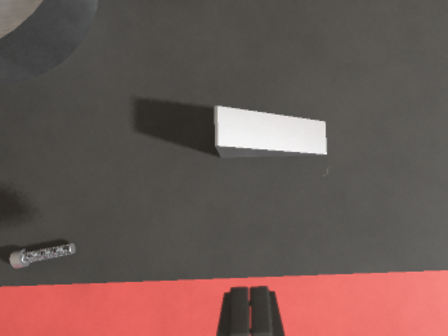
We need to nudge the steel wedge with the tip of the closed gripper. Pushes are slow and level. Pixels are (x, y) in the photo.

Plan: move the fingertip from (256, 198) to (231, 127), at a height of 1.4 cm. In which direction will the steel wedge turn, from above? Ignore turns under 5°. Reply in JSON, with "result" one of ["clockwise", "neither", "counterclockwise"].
{"result": "clockwise"}
